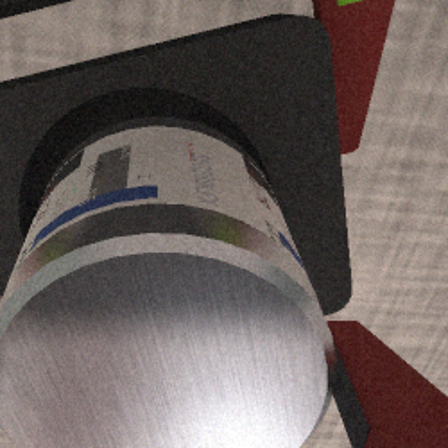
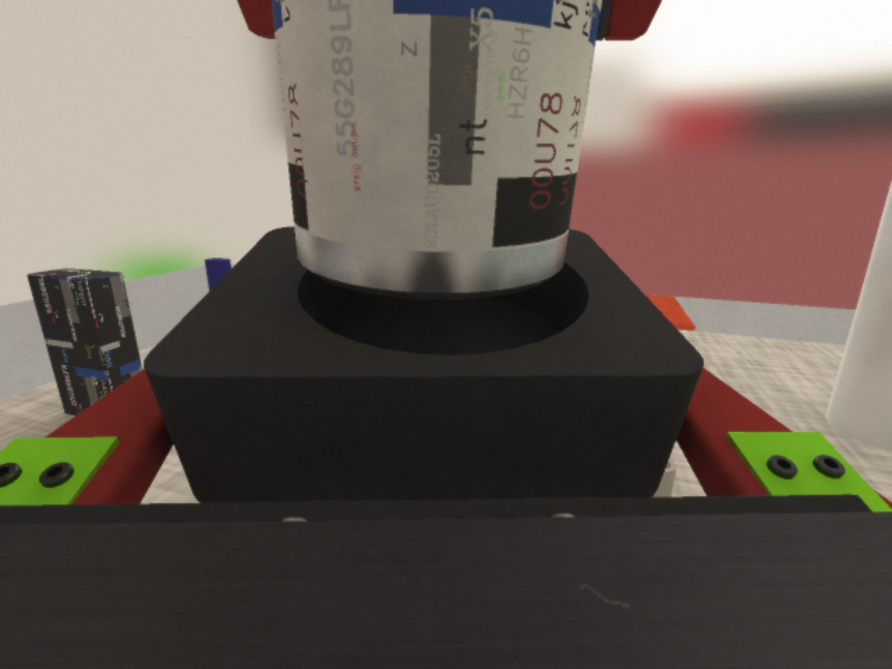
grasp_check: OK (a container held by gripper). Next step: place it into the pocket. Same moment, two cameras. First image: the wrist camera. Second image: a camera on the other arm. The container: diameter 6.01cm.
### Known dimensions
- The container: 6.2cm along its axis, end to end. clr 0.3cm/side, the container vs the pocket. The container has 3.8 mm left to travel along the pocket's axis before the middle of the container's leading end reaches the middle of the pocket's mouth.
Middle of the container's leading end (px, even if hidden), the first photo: x=159, y=233
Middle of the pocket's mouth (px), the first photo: x=147, y=222
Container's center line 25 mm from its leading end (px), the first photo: x=160, y=284
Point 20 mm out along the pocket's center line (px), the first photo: x=145, y=251
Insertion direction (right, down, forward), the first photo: [-0.03, -0.48, 0.88]
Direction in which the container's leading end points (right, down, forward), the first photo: [-0.03, -0.57, 0.82]
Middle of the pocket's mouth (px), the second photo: x=444, y=277
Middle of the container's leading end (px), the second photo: x=431, y=258
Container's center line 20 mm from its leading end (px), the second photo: x=433, y=168
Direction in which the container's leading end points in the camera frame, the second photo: [-0.04, 0.91, 0.41]
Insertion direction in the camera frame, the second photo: [-0.02, 0.86, 0.50]
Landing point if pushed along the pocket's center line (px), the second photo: x=431, y=273
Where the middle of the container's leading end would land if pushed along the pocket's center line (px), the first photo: x=159, y=228
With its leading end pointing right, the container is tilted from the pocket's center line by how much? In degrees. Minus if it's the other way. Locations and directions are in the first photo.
-1
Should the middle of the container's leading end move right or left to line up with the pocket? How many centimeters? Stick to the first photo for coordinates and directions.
0.33 cm left
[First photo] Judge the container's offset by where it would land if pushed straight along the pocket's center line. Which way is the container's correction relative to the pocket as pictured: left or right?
Left
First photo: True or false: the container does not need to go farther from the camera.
True
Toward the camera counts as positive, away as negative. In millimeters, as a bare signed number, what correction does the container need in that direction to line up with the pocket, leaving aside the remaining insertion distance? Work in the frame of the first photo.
1.4
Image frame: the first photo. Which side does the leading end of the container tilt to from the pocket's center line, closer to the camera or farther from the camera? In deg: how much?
6° closer
